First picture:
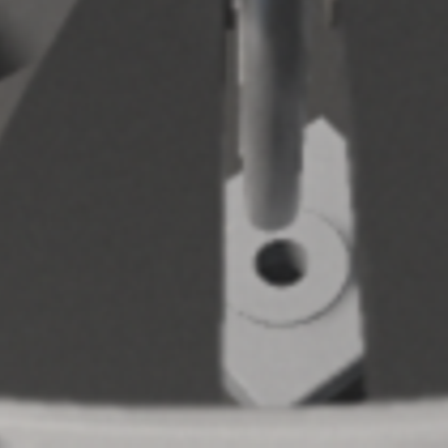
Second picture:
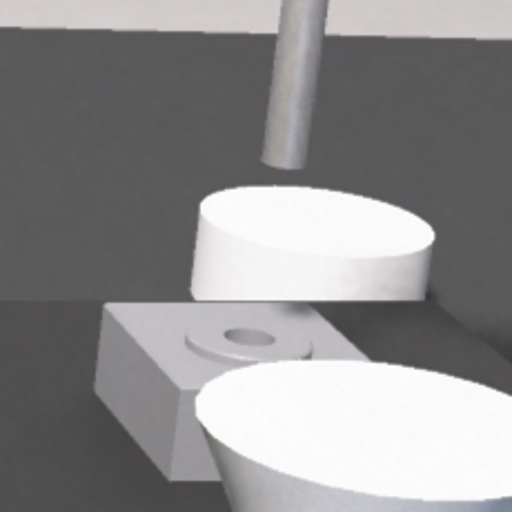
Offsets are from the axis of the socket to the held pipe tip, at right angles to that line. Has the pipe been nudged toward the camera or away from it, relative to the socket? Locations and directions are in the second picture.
Toward it
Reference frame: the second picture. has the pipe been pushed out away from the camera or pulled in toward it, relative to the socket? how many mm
pulled in toward the camera, 3 mm
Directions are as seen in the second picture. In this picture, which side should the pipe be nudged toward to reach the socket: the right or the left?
It should be nudged toward the left.
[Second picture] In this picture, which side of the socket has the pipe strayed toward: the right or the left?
It has strayed toward the right.
